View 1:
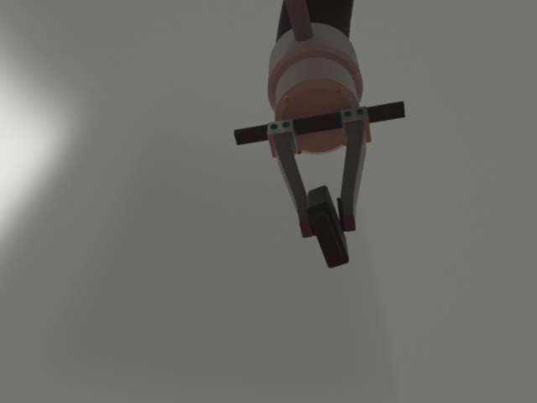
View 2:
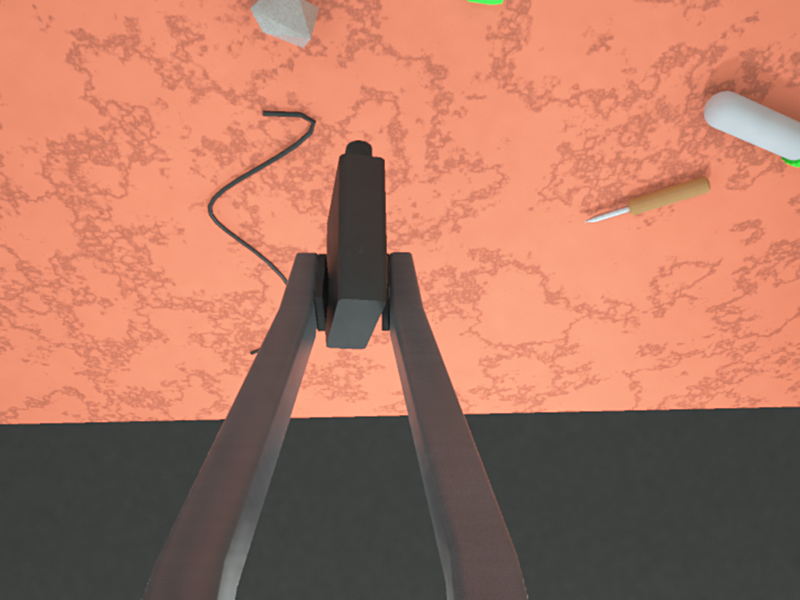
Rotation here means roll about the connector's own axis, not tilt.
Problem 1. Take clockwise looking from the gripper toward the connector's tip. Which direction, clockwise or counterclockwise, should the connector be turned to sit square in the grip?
counterclockwise
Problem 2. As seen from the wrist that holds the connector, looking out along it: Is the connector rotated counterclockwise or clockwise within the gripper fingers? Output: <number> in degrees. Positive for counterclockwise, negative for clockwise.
-11
